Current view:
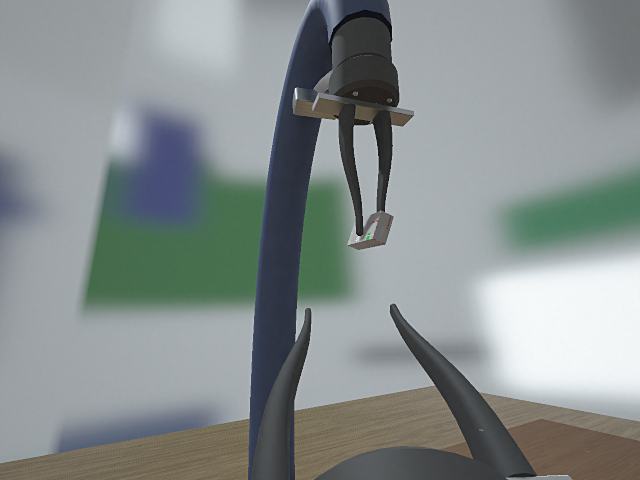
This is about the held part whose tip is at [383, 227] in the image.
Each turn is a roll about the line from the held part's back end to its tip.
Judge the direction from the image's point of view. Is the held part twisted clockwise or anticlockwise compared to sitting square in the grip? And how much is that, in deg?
Clockwise, 20 degrees

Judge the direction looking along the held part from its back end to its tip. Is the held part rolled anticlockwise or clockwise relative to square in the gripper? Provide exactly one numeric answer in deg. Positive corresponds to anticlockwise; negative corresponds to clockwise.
20
